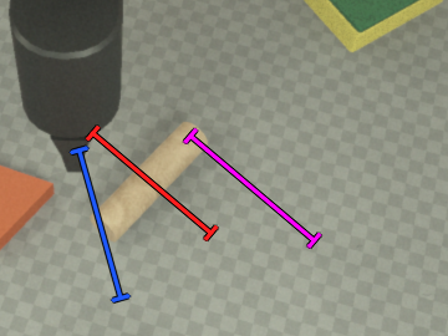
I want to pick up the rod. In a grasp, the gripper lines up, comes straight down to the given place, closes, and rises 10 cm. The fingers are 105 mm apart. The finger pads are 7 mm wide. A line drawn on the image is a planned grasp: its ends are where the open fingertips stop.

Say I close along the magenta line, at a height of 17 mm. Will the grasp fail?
Yes
